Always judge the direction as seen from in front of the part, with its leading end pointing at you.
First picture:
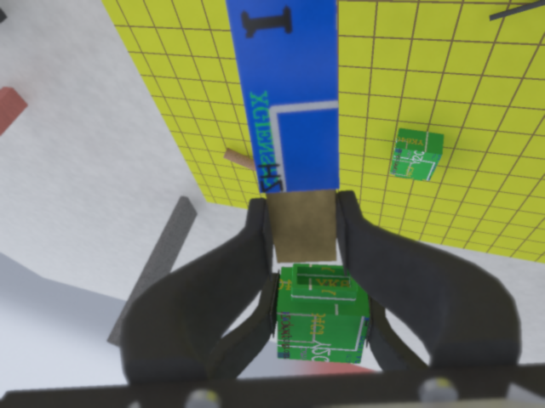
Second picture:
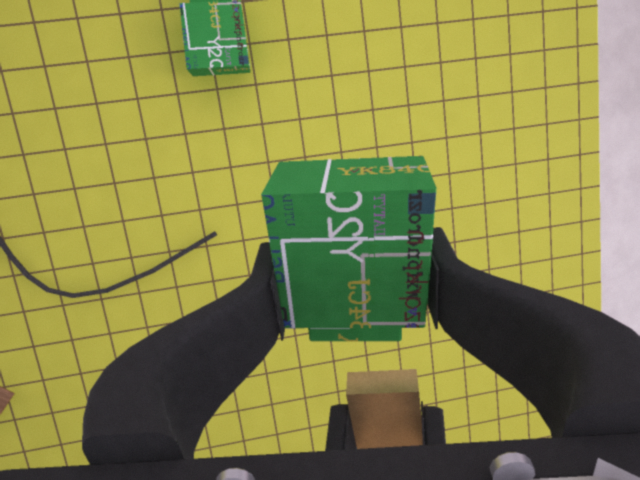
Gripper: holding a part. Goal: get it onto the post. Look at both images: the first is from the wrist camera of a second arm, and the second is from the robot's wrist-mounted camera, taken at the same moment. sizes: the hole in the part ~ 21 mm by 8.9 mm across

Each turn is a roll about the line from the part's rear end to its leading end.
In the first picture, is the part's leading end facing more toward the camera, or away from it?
Toward

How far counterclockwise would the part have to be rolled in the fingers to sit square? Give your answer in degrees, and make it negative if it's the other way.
-4

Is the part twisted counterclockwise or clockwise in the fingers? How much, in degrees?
Counterclockwise, 4 degrees
